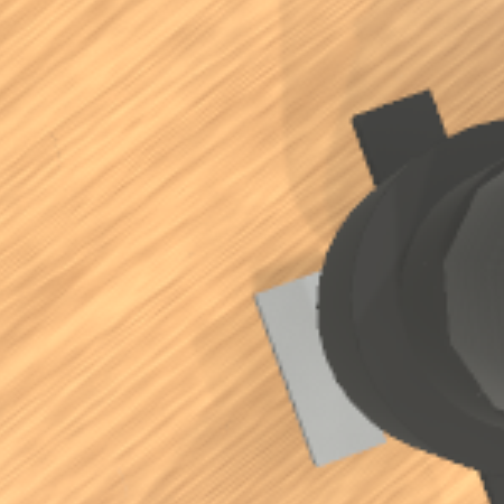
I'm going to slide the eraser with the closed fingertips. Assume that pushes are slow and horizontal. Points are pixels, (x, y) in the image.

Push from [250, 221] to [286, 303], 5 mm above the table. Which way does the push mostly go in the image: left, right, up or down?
down

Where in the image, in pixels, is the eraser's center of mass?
[318, 368]

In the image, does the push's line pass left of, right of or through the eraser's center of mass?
Through it

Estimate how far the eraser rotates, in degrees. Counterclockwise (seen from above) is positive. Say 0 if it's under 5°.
0
